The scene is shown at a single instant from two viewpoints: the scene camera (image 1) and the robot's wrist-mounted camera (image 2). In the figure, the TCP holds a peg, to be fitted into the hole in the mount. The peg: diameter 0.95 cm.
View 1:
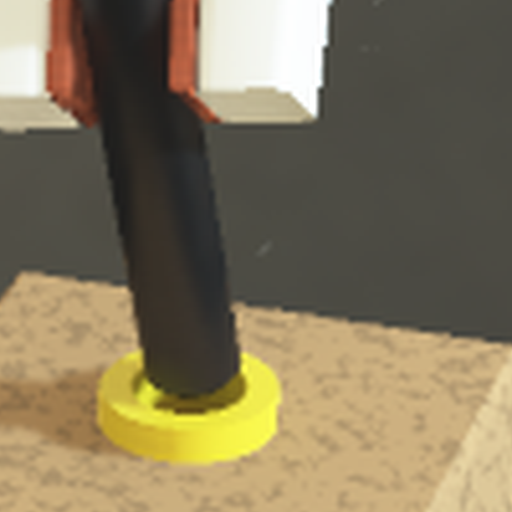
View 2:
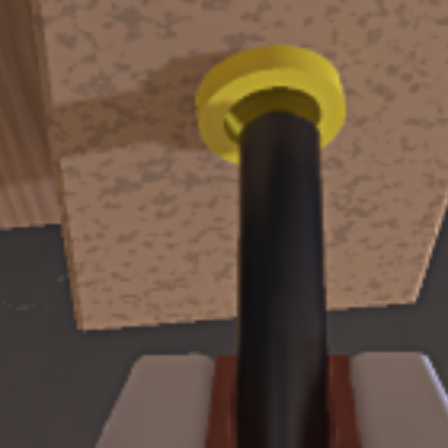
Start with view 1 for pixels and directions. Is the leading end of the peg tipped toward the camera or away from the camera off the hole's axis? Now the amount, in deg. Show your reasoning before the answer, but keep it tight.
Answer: If it were straight, the peg would be seen about 61° from end-on
It's seen about 56° from end-on
Its rear end leans 61 - 56 = 5° toward the camera, so its leading end points away from the camera
=> away, 5°
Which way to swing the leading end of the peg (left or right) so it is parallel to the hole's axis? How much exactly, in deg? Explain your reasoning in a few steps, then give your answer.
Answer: Leading end at (195, 381)
30 mm back along its center line: (150, 119)
If it were straight, that would be at (201, 101)
The difference has a component of 51.0 px left
At about 10.81 px/mm, that's 51.0 / 10.81 = 4.7 mm
Its rear end leans asin(4.7 / 30) = 9° that way, so its leading end points right
=> left, 9°
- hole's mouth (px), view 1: (189, 385)
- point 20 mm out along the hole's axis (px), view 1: (192, 202)
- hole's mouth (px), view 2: (272, 120)
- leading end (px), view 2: (279, 125)
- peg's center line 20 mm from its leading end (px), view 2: (281, 281)
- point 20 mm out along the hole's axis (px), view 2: (299, 262)
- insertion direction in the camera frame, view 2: [-0.13, -0.88, 0.46]
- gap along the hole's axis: 0.7 mm
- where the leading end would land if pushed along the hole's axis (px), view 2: (278, 120)
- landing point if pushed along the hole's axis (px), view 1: (195, 387)
